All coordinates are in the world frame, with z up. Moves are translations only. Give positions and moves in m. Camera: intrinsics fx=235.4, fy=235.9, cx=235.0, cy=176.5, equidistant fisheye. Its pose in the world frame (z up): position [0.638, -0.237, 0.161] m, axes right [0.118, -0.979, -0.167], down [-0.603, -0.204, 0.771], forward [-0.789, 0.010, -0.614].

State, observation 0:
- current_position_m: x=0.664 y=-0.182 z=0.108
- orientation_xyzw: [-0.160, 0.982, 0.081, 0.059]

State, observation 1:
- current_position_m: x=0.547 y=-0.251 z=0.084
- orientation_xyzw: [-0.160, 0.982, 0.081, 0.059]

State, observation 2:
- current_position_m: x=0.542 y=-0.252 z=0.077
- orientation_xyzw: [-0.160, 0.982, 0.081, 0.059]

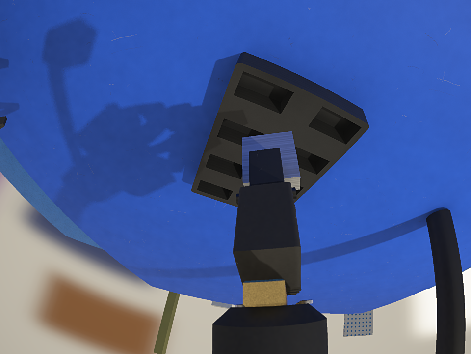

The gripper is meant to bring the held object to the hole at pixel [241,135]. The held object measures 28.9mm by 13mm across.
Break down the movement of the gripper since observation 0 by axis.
x=-0.122 y=-0.070 z=-0.031
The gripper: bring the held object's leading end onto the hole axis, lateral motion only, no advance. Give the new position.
x=0.509 y=-0.235 z=0.077
